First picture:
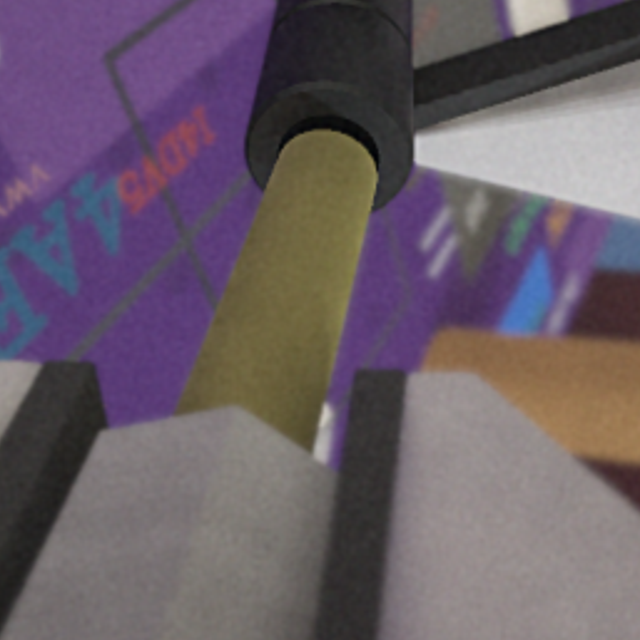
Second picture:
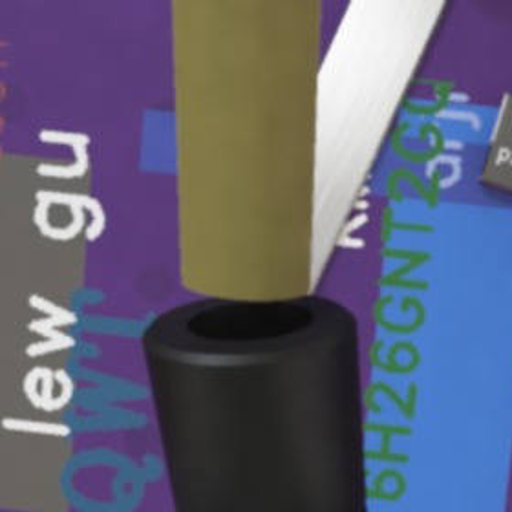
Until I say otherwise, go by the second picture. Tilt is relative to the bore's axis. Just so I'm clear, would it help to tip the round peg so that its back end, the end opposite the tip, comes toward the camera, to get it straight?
Yes

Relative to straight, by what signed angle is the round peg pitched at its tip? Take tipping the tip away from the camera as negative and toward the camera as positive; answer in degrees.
+2°

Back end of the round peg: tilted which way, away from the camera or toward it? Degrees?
Away from the camera, 2°

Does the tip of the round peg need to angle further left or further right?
Further right
